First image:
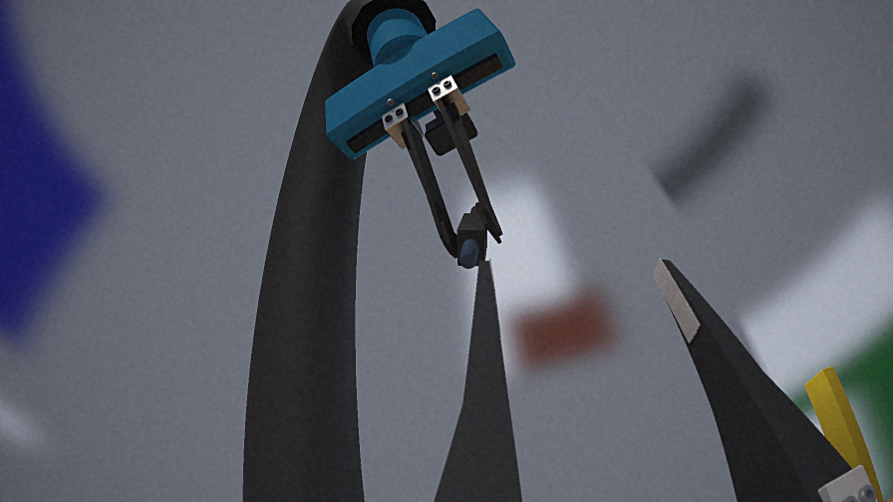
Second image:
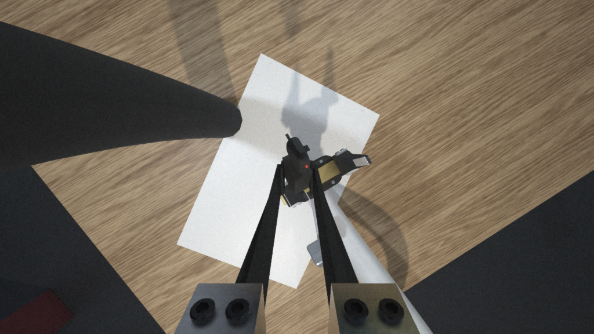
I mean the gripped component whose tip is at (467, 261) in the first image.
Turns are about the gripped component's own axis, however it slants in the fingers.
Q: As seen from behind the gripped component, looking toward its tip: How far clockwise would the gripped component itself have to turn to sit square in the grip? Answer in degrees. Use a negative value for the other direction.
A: 28
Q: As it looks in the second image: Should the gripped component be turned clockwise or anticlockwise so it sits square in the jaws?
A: Clockwise
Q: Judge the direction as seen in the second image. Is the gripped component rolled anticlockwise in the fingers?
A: Yes
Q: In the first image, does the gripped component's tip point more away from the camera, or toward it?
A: Toward
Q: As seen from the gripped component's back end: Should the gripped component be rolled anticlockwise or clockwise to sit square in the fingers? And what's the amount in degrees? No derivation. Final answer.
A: Clockwise, 28°
